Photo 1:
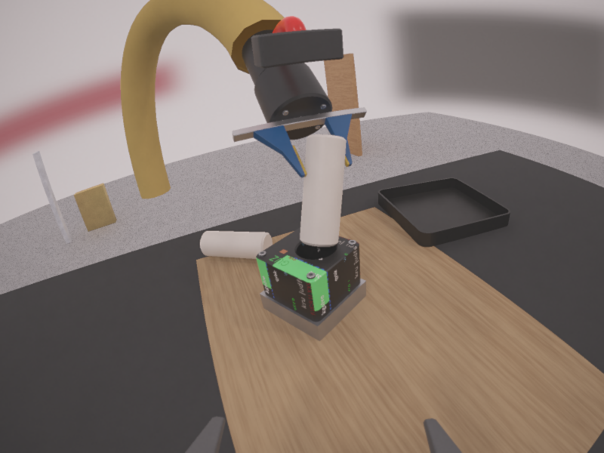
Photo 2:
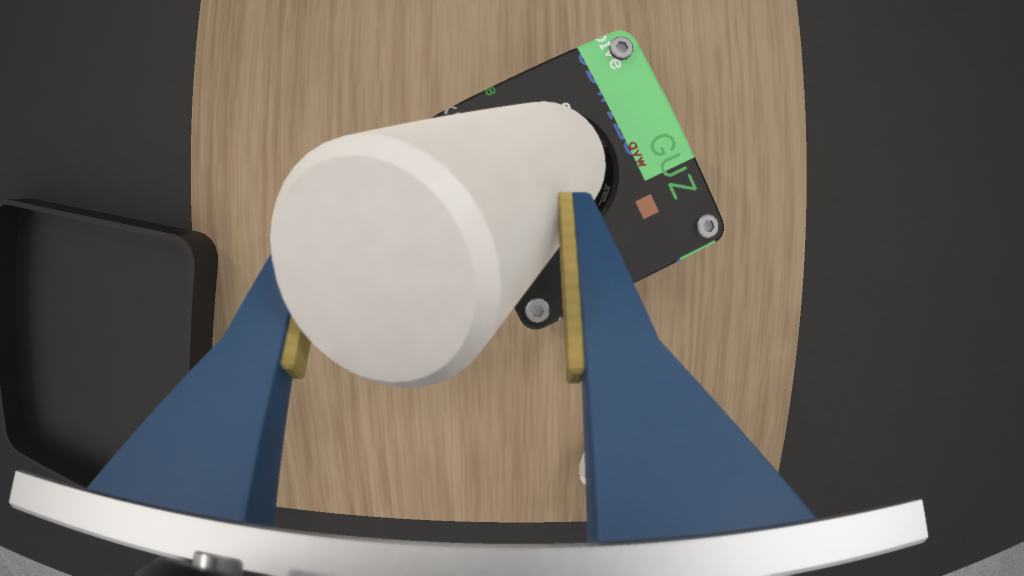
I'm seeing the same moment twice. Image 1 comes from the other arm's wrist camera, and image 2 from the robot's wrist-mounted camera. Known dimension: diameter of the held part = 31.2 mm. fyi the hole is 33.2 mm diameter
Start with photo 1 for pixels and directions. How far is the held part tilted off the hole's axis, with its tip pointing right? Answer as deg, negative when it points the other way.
-11
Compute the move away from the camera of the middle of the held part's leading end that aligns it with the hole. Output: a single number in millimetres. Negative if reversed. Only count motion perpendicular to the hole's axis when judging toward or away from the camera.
1.6
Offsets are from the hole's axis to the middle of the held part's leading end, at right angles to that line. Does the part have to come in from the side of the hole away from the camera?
No
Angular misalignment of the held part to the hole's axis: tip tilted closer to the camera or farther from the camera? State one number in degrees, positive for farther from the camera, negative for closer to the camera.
-18
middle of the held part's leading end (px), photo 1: (318, 242)
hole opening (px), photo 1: (316, 247)
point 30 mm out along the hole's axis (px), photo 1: (311, 214)
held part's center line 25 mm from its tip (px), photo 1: (321, 212)
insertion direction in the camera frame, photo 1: [0.13, 0.88, 0.46]
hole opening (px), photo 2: (552, 172)
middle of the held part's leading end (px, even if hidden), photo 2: (545, 162)
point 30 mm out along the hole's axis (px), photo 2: (561, 163)
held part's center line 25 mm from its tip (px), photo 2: (517, 179)
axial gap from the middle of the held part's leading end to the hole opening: 5.1 mm
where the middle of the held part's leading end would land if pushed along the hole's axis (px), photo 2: (544, 163)
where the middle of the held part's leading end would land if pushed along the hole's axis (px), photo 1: (319, 247)
